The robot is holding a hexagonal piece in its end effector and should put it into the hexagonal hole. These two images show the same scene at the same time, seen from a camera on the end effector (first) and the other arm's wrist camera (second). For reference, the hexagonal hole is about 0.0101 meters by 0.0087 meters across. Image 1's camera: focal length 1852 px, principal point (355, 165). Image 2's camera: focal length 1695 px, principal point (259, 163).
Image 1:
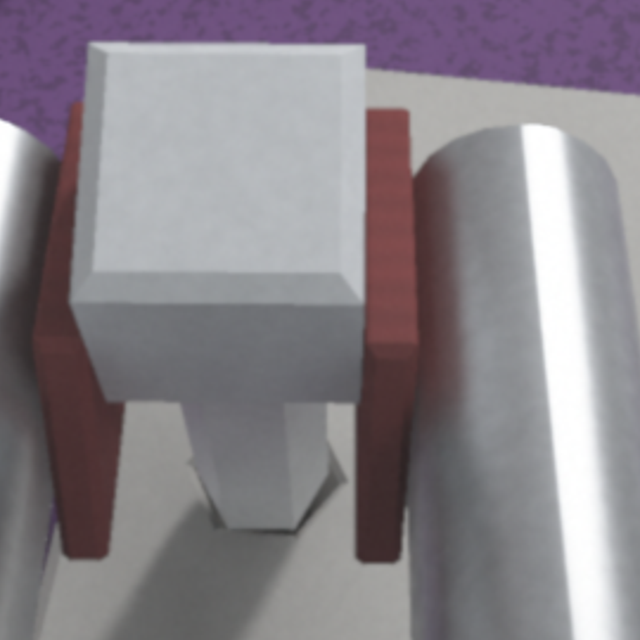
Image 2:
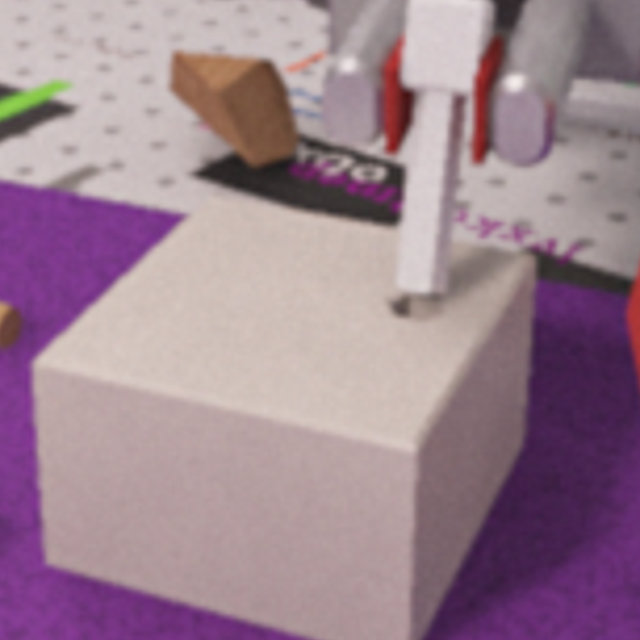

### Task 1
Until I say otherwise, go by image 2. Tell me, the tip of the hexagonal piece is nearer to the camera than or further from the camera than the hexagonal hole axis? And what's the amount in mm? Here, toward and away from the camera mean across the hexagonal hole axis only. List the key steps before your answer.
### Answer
Image 2: lower end at (420, 288), hexagonal hole at (417, 306)
Image 1: lower end at (262, 473), hexagonal hole at (266, 472)
Let g be the gap along the axis, d the offset away from image 2's camera, and s the offset to the right in image 2
s ≈ 0.5 mm
In image 2 it looks 2.9 mm out along the axis: 0.88 g + 0.48 d = 2.9
In image 1 it looks -0.1 mm out along the axis: 0.54 g - 0.84 d - 0.12 s = -0.1
Solving: g = 2.4 mm, d = 1.6 mm
=> further, 1.6 mm
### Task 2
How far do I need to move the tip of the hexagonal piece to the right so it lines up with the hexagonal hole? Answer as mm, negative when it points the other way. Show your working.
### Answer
Lower end at (420, 288), hexagonal hole at (417, 306)
Gap along the axis ≈ 2.5 mm
Pushed straight in, it lands at (420, 301)
Its miss has a component of 2.9 px to the right
Scale that way ≈ 5.92 px/mm
Offset = 2.9 / 5.92 = 0.5 mm
=> -0.5
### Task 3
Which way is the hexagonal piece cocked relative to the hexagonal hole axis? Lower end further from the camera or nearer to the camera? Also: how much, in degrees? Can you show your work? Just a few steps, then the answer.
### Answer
If it were straight, the hexagonal piece would be seen about 62° from end-on
It's seen about 78° from end-on
Its top leans 78 - 62 = 16° further from the camera, so its lower end points nearer to the camera
=> nearer, 16 degrees
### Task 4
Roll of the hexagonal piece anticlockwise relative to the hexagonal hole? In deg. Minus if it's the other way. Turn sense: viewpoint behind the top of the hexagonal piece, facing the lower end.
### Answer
7
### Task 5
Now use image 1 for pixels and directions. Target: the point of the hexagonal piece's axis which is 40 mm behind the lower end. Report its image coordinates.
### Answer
(232, 246)
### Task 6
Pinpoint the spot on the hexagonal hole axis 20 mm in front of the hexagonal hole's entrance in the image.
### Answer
(263, 291)
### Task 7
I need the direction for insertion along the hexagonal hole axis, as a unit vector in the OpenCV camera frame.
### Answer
[-0.02, 0.67, 0.75]
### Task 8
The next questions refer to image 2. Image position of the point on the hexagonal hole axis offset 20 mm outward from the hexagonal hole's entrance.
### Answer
(421, 199)
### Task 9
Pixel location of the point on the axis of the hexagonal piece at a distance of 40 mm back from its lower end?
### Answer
(446, 54)
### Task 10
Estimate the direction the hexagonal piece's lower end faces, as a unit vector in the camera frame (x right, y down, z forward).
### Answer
[-0.10, 0.99, 0.14]
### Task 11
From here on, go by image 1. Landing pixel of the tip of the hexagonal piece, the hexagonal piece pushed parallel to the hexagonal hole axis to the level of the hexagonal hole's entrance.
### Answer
(263, 493)
